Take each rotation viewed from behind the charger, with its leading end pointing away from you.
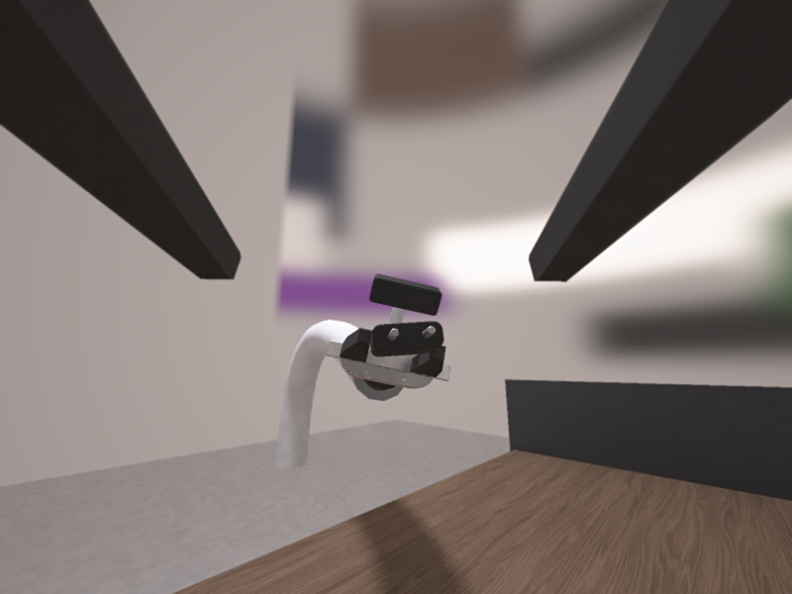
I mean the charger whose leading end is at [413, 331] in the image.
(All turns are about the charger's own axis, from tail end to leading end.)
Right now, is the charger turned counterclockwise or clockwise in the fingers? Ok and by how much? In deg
Clockwise, 16°
